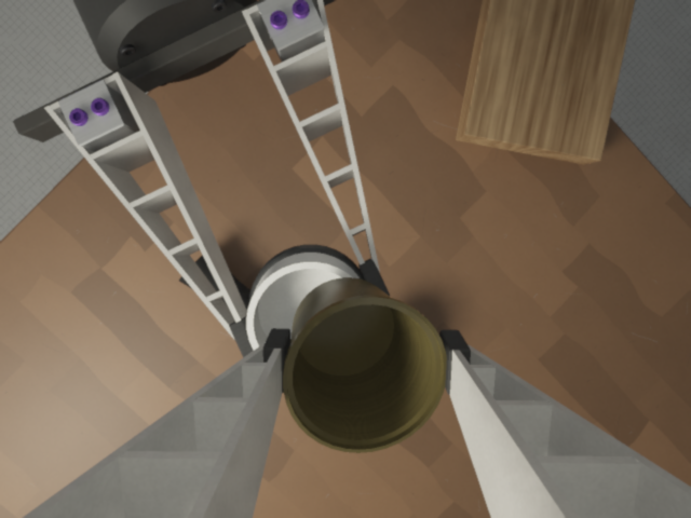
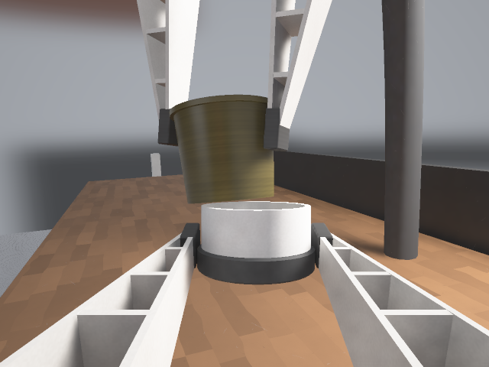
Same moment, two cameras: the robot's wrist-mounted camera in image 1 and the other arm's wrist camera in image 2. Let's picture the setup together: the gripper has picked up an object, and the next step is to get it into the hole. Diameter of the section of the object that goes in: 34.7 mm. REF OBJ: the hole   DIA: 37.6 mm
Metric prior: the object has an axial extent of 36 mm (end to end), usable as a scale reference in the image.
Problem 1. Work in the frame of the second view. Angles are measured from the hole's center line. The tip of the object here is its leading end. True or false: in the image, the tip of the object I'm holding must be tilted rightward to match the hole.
False
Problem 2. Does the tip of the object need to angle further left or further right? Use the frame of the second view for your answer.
Further left
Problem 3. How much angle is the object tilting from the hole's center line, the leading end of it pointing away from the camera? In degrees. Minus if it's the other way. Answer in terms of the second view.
-2
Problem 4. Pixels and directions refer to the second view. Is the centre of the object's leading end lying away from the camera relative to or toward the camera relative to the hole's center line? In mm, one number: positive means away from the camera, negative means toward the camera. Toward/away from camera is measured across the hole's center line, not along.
5.9
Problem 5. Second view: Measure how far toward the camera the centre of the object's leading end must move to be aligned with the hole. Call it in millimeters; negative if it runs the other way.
5.9
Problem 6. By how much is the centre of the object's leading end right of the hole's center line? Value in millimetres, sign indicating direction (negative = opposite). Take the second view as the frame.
-9.7
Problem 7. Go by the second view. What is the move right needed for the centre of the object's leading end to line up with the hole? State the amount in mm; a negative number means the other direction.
9.7
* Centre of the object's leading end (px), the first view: [345, 328]
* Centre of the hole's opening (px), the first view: [310, 323]
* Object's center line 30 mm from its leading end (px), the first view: [362, 367]
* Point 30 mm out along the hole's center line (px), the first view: [310, 362]
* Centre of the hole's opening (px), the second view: [255, 205]
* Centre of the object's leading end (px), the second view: [231, 199]
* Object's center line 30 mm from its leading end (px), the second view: [224, 125]
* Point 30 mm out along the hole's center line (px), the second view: [255, 127]
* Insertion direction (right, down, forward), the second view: [0.00, 1.00, 0.02]
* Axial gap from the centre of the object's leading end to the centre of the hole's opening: 1.8 mm
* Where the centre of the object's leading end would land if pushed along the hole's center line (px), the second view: [231, 204]
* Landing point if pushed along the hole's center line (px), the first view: [344, 326]
